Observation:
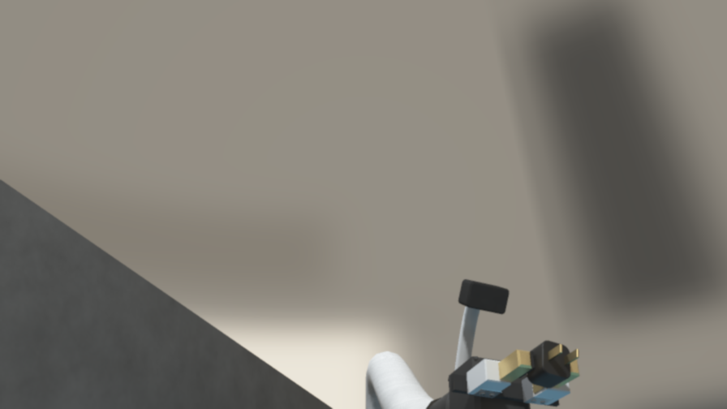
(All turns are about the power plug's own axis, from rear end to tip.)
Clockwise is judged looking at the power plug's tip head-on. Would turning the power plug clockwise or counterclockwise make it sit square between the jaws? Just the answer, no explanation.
counterclockwise
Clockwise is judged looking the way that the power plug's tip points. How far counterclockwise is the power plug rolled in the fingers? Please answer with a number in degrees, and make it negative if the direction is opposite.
7
